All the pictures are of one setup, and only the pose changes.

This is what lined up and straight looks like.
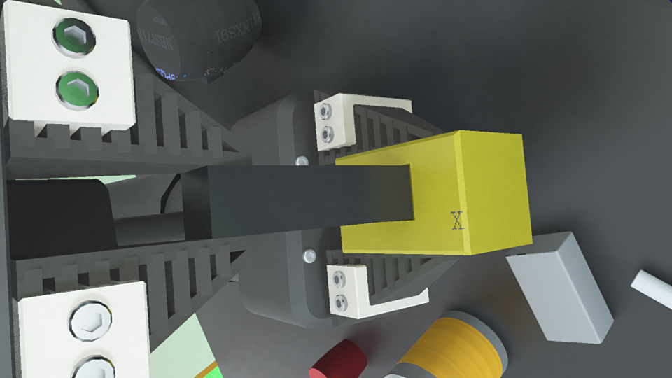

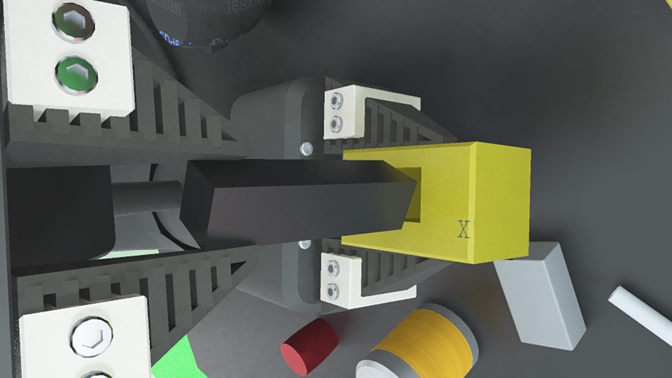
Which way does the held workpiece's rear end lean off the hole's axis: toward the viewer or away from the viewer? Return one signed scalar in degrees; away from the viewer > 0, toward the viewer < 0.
3
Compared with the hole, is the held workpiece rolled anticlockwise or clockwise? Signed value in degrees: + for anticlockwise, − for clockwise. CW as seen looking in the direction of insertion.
-25

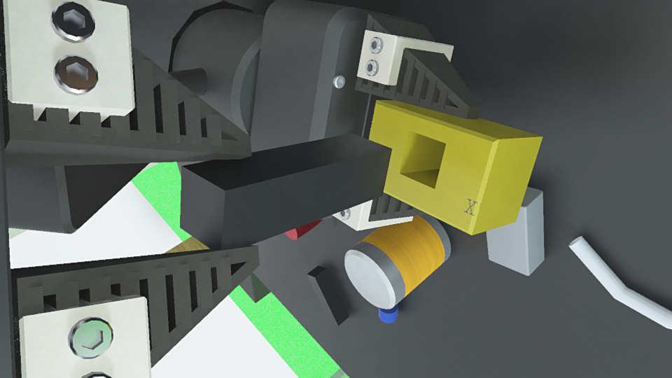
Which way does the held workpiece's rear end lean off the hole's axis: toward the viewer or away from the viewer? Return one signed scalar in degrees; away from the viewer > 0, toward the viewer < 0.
-6
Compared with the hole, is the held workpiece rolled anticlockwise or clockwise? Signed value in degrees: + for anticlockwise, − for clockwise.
-2
